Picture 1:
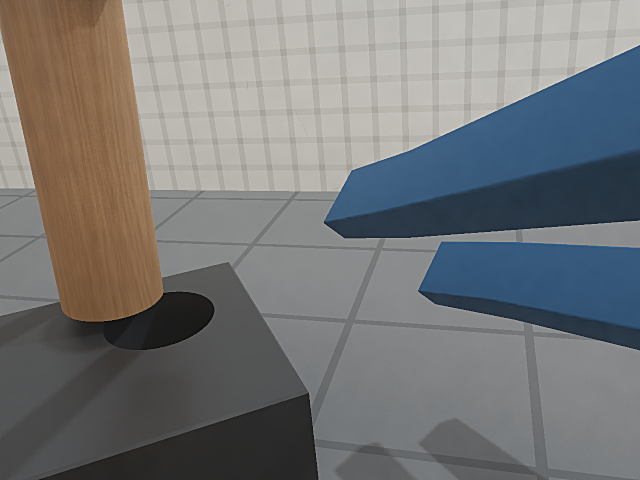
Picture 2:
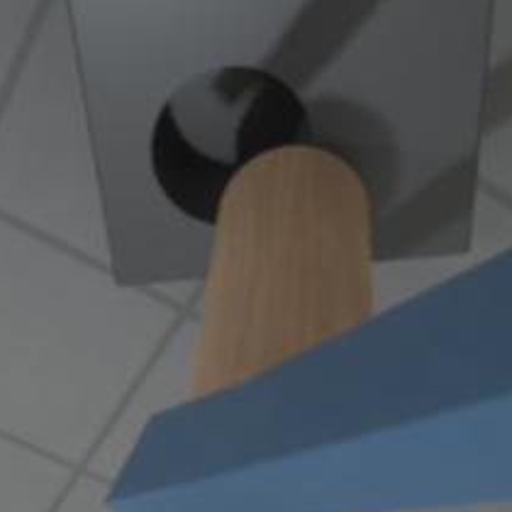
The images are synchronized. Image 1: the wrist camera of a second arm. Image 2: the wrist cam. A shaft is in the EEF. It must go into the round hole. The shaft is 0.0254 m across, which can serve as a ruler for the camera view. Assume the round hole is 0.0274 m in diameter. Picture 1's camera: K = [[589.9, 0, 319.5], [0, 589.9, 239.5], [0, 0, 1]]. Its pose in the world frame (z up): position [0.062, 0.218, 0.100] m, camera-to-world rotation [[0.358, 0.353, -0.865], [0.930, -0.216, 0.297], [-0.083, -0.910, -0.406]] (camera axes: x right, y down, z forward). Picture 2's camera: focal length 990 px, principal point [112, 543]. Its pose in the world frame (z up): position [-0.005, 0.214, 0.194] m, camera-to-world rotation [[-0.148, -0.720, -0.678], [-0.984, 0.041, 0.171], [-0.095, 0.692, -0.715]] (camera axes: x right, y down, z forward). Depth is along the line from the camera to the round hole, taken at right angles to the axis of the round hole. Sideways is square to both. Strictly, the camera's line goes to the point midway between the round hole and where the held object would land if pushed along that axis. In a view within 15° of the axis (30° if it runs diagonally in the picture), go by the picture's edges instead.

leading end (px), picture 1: [113, 296]
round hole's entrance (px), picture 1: [159, 318]
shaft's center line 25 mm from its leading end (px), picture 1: [97, 206]
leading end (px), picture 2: [292, 218]
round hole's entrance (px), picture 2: [230, 150]
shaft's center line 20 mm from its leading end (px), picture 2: [289, 277]
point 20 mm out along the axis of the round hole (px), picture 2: [229, 203]
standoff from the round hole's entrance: 3 mm
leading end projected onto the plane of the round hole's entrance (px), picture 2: [292, 210]
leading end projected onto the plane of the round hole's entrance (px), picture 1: [116, 307]
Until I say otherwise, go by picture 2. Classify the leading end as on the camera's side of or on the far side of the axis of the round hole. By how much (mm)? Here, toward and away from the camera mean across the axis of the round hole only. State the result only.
12 mm to the far side
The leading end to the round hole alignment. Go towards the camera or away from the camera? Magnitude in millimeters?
12 mm towards
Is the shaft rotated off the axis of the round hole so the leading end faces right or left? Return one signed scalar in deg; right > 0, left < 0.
4
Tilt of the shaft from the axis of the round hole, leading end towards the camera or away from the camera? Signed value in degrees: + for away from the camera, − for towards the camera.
0
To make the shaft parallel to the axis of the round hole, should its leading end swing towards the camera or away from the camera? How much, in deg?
0 degrees
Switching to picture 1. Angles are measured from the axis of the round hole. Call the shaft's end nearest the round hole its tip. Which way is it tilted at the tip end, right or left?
left
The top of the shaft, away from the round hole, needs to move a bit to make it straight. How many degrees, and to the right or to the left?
4° to the left
